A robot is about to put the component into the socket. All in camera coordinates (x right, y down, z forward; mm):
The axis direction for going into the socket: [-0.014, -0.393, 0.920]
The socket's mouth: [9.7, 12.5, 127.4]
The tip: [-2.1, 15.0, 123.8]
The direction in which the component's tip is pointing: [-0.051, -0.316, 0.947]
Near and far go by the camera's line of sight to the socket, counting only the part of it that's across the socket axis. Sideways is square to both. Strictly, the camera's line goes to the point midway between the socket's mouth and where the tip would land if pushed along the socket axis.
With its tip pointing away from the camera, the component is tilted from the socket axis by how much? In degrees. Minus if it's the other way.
4
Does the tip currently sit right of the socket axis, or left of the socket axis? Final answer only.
Left
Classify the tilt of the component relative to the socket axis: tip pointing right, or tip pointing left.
Left
